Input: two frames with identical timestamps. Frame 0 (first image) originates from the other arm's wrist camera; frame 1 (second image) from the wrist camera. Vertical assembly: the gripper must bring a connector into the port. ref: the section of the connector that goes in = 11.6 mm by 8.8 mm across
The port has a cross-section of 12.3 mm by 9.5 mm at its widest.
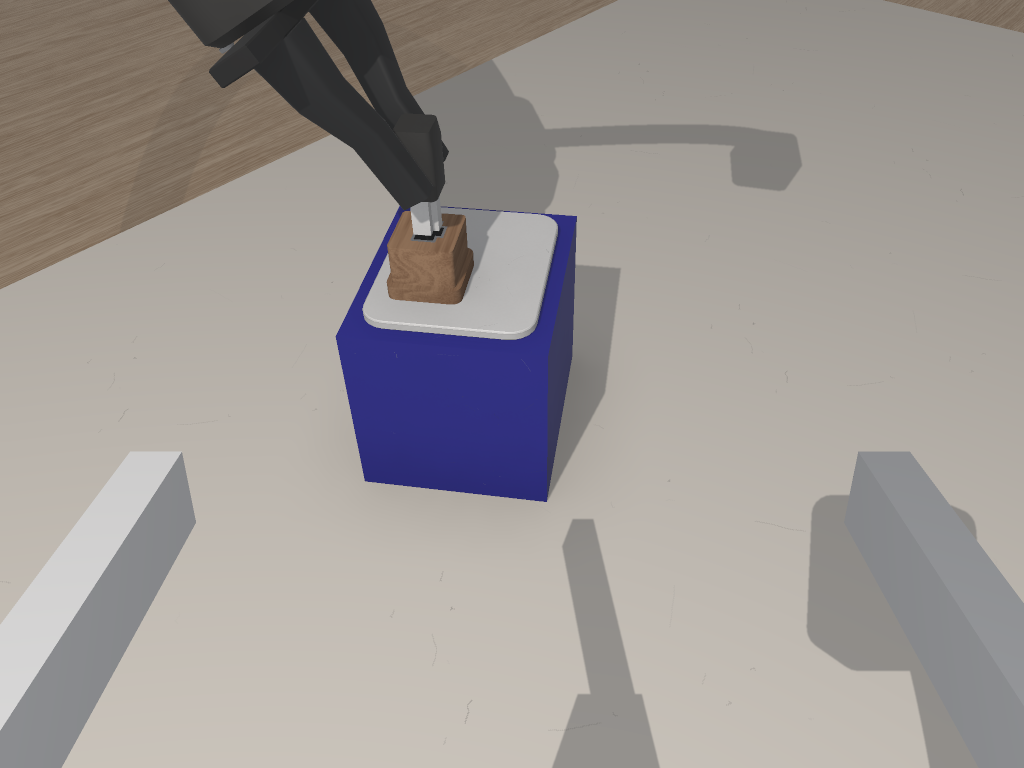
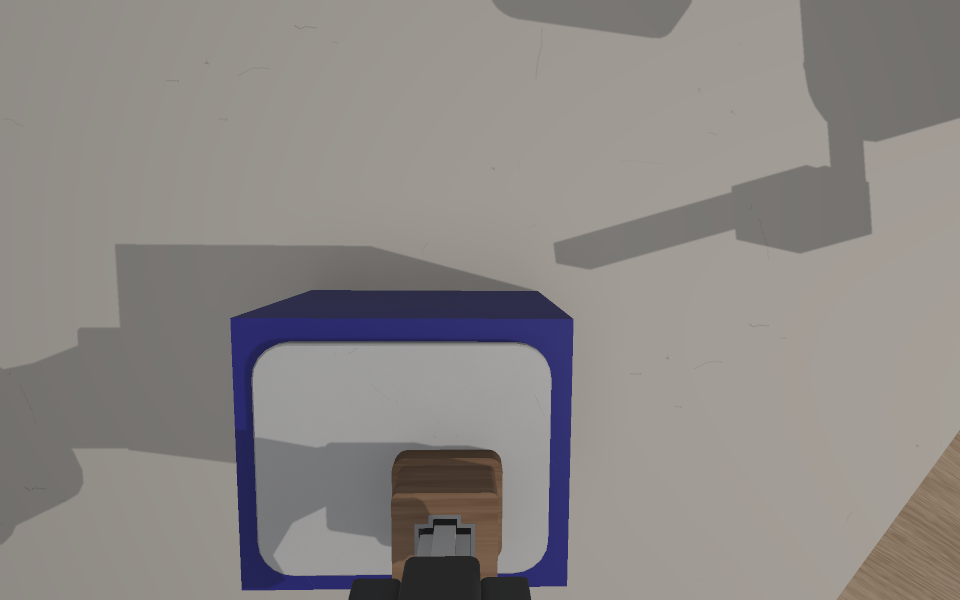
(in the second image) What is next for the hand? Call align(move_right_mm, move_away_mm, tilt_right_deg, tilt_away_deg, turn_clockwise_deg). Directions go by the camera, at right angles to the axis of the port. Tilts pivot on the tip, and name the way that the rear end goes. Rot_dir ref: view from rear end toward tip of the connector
align(-0.2, -0.2, 0, 0, 0)
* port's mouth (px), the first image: [427, 230]
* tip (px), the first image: [426, 226]
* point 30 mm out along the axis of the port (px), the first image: [419, 157]
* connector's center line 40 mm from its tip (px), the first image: [415, 125]
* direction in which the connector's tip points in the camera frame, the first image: [0.02, 0.74, 0.67]
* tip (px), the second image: [445, 547]
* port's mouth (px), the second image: [444, 542]
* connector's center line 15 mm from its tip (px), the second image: [442, 587]
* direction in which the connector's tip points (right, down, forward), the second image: [-0.03, -0.12, 0.99]
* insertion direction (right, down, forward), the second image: [-0.03, -0.11, 0.99]
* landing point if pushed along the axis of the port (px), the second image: [445, 543]
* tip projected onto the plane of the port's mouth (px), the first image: [426, 231]
